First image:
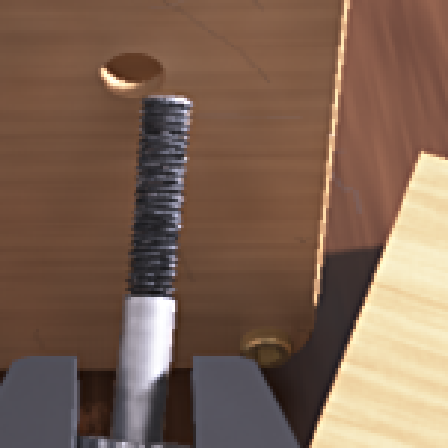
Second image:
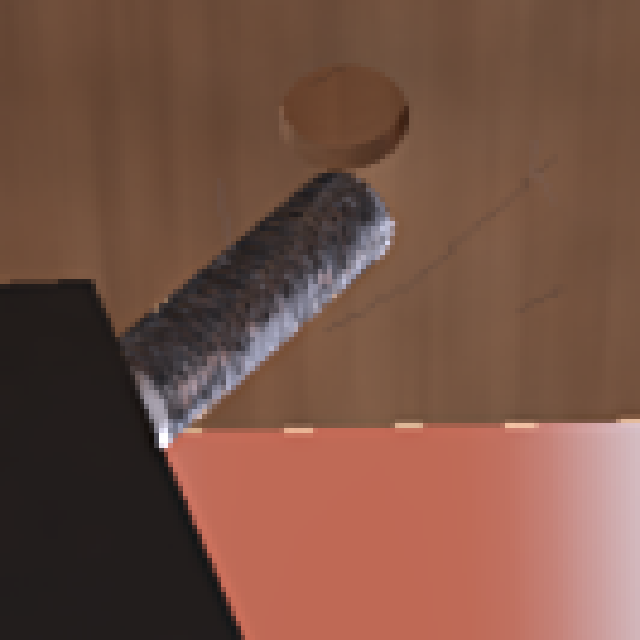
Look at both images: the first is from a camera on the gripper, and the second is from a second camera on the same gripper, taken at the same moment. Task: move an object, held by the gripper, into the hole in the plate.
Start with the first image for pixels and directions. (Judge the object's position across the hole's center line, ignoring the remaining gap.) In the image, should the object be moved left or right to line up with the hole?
Left
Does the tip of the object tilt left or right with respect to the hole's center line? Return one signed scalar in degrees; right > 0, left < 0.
+5
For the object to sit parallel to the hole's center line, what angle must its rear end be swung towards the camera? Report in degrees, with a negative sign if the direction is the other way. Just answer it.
+33
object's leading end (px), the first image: (167, 100)
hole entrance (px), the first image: (133, 75)
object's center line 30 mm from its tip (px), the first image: (137, 423)
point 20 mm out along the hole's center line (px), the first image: (131, 238)
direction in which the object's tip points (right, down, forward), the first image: [0.09, -0.97, 0.20]
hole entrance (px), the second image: (343, 118)
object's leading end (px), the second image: (348, 215)
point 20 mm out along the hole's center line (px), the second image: (364, 393)
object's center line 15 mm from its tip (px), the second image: (171, 366)
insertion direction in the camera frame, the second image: [0.05, -0.58, 0.81]
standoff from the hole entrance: 3.4 mm
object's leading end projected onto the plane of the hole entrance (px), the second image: (345, 173)
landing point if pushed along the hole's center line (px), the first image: (167, 75)
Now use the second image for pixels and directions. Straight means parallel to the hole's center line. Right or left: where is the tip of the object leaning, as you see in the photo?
right
